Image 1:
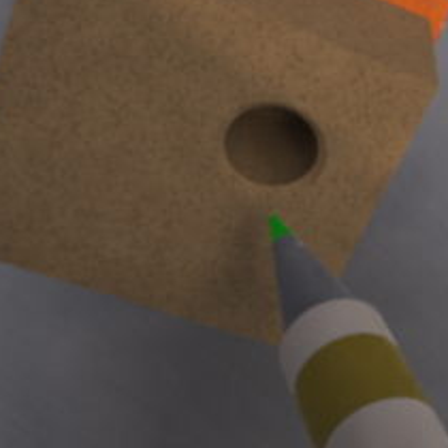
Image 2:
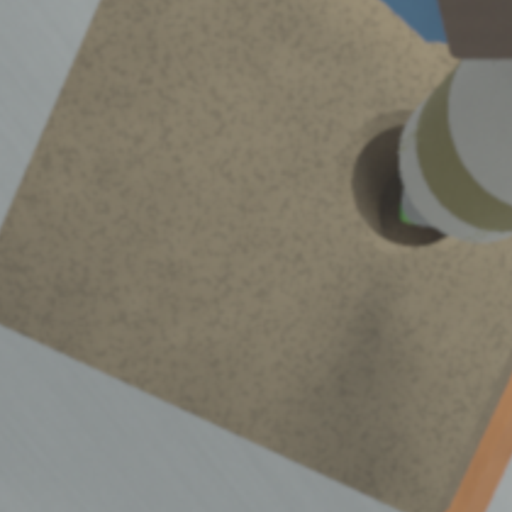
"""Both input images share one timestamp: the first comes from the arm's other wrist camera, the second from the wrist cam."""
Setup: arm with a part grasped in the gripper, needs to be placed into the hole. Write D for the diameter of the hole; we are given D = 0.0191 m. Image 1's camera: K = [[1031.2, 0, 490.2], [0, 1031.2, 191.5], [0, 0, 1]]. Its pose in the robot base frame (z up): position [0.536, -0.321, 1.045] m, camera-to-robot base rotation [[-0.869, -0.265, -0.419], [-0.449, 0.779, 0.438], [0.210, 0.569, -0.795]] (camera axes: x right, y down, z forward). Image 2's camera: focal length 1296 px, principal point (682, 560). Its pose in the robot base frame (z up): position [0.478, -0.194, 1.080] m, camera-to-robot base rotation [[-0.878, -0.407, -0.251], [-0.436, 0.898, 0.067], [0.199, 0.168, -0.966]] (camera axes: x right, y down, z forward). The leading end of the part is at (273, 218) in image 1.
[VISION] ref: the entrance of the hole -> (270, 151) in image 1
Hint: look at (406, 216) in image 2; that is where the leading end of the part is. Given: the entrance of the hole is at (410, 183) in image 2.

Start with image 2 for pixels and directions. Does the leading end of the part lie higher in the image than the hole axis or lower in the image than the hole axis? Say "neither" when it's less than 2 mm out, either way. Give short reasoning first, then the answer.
Leading end at (406, 216), hole at (410, 183)
Gap along the axis ≈ 14.4 mm
Pushed straight in, it lands at (418, 229)
Its miss has a component of 45.6 px toward the bottom of the picture
Scale that way ≈ 6.48 px/mm
Offset = 45.6 / 6.48 = 7.0 mm
Answer: Lower
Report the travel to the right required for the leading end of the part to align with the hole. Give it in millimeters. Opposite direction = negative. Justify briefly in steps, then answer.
Leading end at (406, 216), hole at (410, 183)
Gap along the axis ≈ 14.4 mm
Pushed straight in, it lands at (418, 229)
Its miss has a component of 6.4 px to the right
Scale that way ≈ 6.41 px/mm
Offset = 6.4 / 6.41 = 1.0 mm
Answer: -1.0
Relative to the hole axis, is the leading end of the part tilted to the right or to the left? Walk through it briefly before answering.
Leading end at (406, 216)
50 mm back along its center line: (494, 150)
If it were straight, that would be at (348, 147)
The difference has a component of 144.3 px to the right
At about 9.14 px/mm, that's 144.3 / 9.14 = 15.8 mm
Its rear end leans asin(15.8 / 50) = 18° that way, so its leading end points to the left
Answer: Left
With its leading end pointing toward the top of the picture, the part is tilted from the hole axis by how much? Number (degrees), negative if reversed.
0
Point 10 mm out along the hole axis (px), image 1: (266, 176)
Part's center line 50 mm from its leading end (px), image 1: (349, 377)
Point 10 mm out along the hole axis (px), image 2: (402, 172)
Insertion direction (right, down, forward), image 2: [-0.08, -0.11, 0.99]
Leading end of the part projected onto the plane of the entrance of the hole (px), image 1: (278, 180)
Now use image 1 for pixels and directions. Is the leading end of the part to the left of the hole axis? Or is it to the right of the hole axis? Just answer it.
Right
